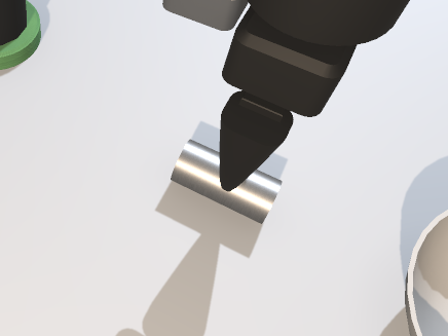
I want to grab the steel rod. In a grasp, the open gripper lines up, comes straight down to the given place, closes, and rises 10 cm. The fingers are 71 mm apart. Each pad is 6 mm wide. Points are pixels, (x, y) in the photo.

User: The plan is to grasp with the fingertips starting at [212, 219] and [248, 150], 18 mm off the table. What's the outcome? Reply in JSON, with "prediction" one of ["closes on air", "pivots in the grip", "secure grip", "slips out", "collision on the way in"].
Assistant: {"prediction": "secure grip"}
